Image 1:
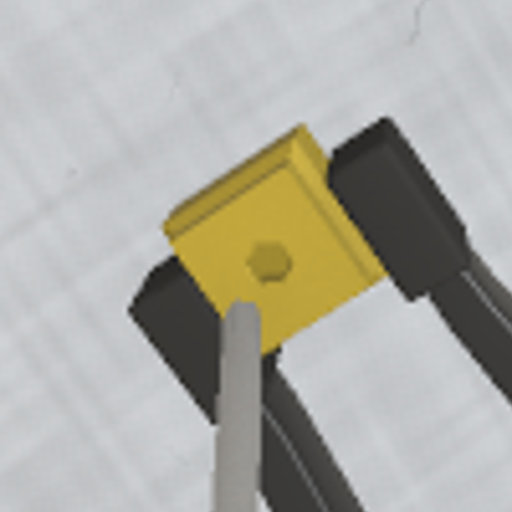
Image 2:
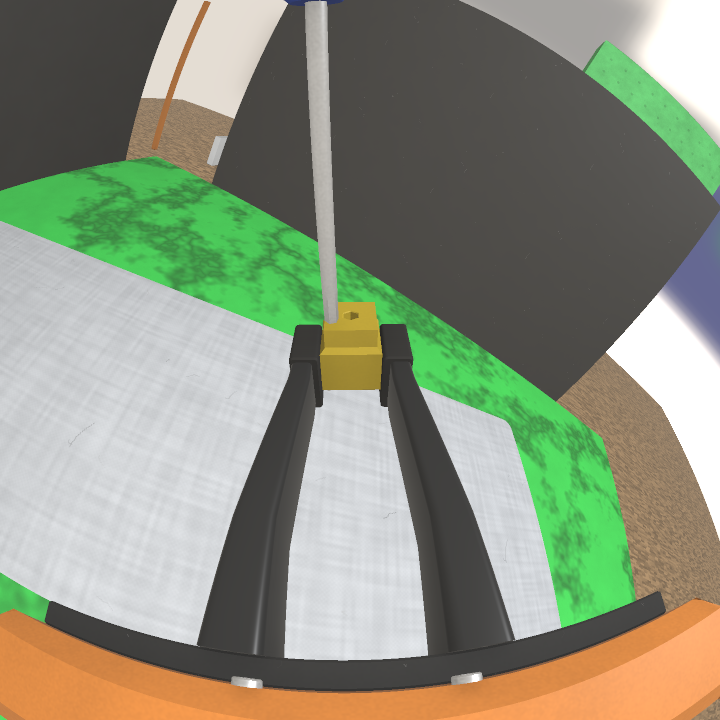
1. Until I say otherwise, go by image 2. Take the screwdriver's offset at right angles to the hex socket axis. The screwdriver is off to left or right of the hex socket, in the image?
Left
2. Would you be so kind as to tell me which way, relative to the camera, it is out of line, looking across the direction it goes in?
Toward the camera
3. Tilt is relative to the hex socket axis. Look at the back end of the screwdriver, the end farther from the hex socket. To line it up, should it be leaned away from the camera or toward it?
Away
